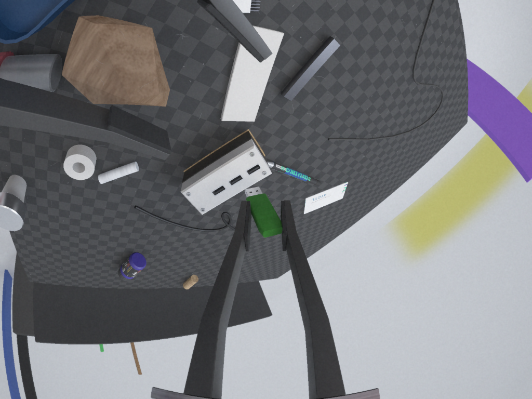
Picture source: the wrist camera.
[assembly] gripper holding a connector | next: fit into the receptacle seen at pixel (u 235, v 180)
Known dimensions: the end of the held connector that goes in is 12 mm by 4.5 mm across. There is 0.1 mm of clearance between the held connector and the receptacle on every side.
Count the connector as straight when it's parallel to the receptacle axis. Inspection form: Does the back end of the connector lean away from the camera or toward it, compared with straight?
The back end leans 3° away from the camera.
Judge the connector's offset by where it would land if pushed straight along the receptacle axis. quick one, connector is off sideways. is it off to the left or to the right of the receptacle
to the right
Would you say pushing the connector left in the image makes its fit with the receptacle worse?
No
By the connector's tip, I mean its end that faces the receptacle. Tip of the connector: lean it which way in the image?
Right
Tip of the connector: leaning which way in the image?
Left
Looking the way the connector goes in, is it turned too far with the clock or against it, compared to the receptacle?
With it
